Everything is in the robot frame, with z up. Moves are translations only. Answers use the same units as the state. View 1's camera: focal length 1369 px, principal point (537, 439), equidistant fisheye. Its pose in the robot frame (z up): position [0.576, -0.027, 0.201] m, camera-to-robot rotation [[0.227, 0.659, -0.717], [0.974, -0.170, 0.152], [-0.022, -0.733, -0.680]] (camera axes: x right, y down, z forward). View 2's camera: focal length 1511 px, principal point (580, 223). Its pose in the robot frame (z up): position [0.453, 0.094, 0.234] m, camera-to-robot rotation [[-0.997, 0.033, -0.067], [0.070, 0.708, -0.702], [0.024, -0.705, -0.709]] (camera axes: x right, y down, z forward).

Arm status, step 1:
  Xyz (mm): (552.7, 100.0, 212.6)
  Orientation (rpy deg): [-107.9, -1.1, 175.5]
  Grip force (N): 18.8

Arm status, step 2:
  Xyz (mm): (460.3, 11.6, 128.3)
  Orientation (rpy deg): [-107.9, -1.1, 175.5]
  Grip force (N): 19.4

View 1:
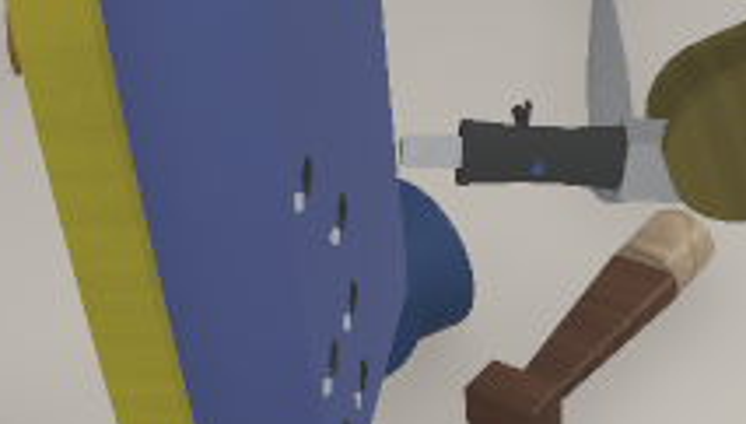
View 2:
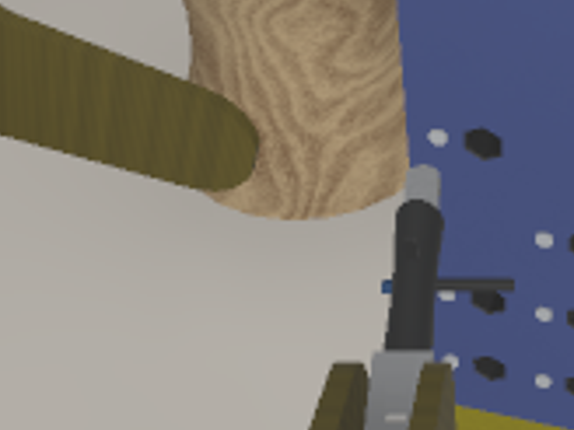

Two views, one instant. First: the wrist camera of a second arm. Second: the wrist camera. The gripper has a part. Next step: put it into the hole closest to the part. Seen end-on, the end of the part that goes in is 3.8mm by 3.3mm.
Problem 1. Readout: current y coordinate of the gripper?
11.6
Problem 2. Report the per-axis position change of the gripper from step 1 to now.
(-92.4, -88.4, -84.3)
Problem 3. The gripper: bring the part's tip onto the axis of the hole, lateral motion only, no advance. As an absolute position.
(457.7, 12.4, 123.5)
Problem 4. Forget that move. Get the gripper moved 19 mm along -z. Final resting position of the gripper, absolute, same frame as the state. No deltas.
(460.3, 11.6, 109.3)
